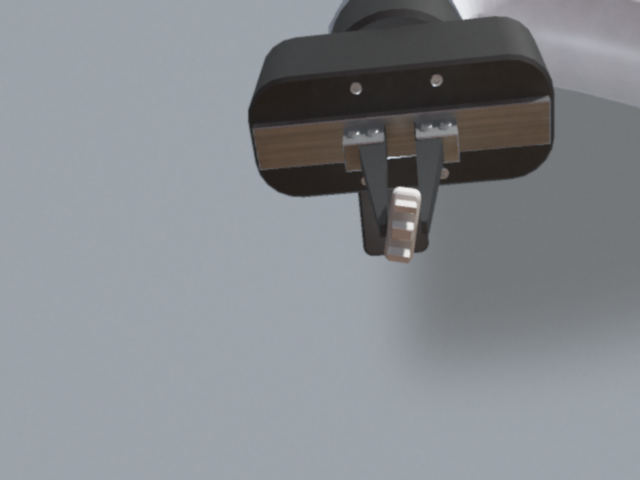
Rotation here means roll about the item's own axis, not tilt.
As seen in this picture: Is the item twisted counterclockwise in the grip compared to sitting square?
no

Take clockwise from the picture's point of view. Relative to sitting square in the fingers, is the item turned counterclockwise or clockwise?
clockwise

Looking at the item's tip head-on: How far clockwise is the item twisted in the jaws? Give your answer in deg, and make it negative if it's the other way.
13

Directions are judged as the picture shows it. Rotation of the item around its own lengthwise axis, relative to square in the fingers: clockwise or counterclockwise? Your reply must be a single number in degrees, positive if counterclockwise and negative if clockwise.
-13
